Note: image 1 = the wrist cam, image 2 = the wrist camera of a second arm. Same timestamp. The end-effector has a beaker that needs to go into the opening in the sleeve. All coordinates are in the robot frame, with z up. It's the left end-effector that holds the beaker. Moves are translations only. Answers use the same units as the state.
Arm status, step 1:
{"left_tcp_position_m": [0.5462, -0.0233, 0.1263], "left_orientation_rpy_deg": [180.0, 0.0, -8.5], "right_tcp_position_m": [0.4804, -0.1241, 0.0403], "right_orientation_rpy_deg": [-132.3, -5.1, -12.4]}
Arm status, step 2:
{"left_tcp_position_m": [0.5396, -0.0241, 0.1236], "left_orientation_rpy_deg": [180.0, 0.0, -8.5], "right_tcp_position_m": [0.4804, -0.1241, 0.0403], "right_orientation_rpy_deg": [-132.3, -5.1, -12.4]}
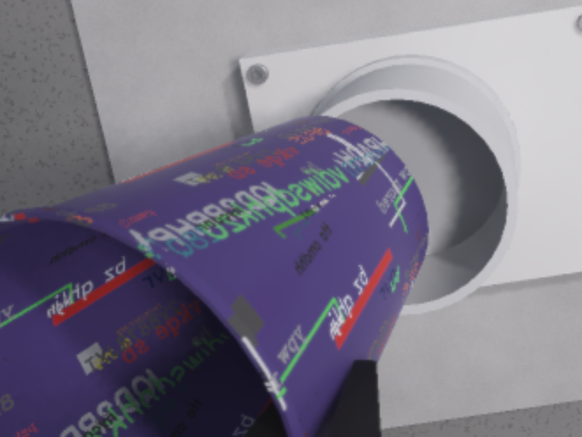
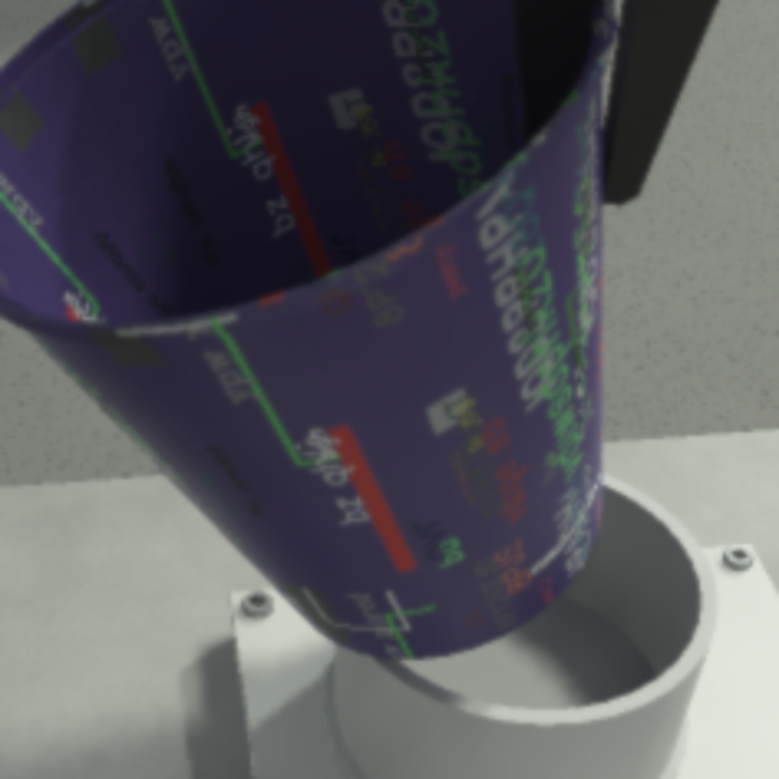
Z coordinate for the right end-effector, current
0.0403 m
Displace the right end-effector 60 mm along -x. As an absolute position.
[0.4204, -0.1241, 0.0403]
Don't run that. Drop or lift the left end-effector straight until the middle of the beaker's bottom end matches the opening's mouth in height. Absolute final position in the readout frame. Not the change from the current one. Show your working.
Now at [0.5396, -0.0241, 0.1236]
Move by [0.0000, 0.0000, -0.0096]
x: 0.5396 + 0.0000 = 0.5396
y: -0.0241 + 0.0000 = -0.0241
z: 0.1236 - 0.0096 = 0.1140
Answer: [0.5396, -0.0241, 0.1140]
